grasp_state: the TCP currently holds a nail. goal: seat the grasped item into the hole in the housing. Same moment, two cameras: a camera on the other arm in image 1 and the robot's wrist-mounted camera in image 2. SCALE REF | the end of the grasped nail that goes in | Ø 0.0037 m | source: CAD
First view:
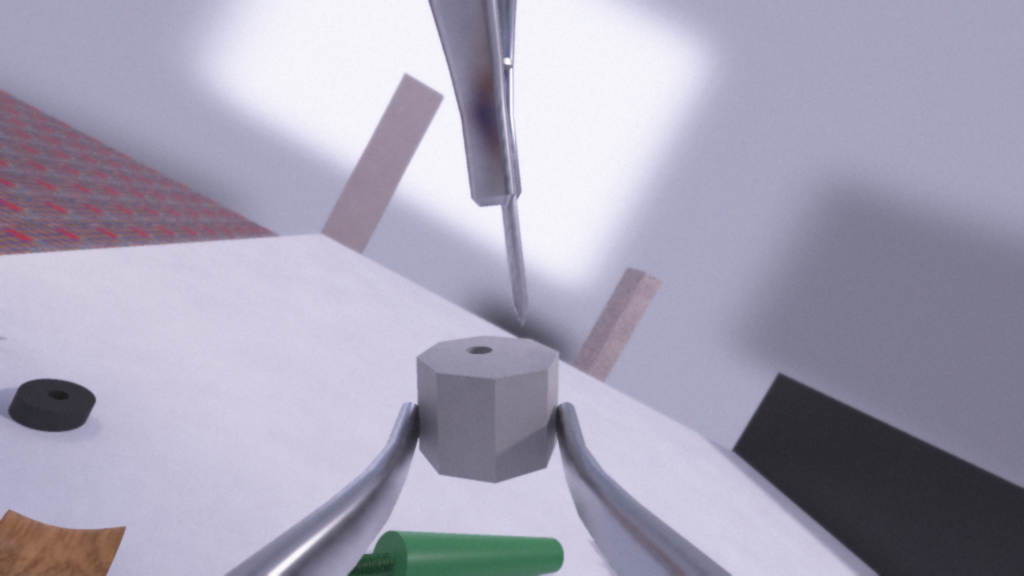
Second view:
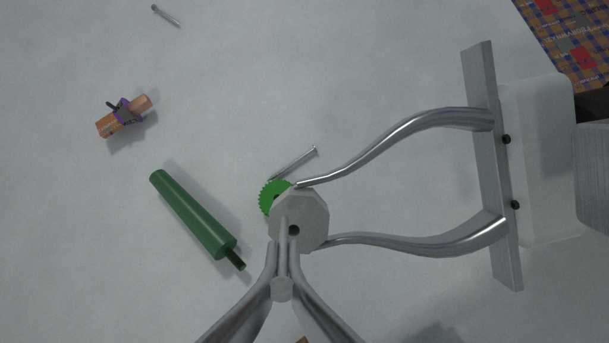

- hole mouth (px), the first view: (479, 350)
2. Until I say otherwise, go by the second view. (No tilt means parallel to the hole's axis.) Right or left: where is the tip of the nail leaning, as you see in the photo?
left
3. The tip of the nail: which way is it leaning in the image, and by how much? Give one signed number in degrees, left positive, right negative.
4°
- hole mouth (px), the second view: (293, 230)
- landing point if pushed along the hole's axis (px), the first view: (522, 347)
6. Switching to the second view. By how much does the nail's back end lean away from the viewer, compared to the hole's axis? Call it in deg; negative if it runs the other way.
+5
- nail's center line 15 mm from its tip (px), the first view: (515, 259)
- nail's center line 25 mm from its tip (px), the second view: (283, 240)
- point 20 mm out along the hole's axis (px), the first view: (478, 260)
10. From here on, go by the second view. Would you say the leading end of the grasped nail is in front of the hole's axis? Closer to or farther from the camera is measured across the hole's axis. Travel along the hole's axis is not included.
yes
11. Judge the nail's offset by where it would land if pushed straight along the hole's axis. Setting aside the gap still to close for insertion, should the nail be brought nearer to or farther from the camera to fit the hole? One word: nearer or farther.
farther
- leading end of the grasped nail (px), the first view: (522, 325)
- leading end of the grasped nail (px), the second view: (284, 215)
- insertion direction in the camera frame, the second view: [0.00, -0.14, 0.99]
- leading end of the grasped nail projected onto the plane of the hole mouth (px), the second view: (285, 211)
